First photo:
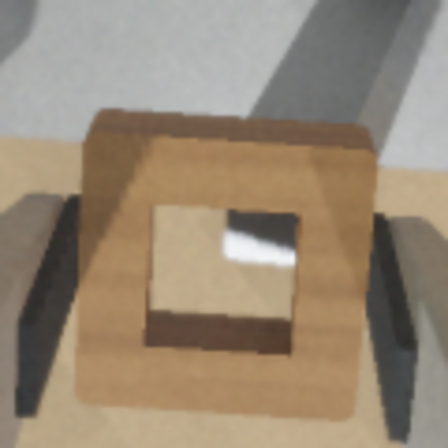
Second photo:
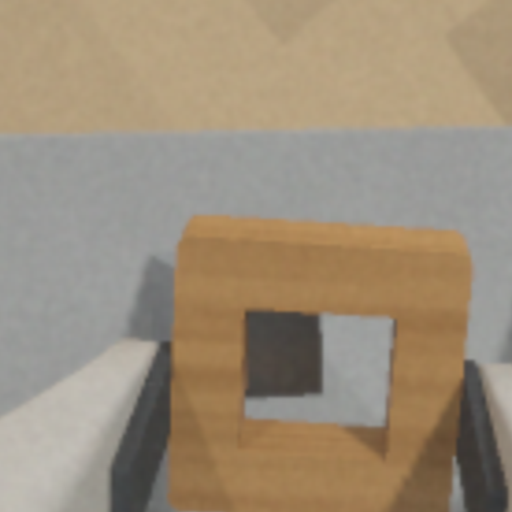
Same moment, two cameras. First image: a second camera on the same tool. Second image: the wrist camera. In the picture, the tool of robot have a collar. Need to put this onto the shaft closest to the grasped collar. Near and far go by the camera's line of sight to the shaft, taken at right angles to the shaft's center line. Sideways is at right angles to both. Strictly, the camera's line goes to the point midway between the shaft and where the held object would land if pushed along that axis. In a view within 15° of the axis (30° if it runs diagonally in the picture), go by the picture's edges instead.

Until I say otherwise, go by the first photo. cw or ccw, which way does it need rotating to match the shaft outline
ccw
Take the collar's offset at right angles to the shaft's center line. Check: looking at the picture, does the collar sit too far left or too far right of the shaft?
Too far left
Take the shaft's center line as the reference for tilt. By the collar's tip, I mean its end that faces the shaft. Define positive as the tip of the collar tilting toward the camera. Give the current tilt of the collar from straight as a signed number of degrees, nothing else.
-14
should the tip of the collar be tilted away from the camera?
no
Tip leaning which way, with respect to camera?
Away from the camera.
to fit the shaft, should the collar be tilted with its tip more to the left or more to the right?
right
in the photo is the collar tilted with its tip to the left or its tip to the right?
left
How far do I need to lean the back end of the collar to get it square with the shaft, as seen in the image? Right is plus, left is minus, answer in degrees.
-8°
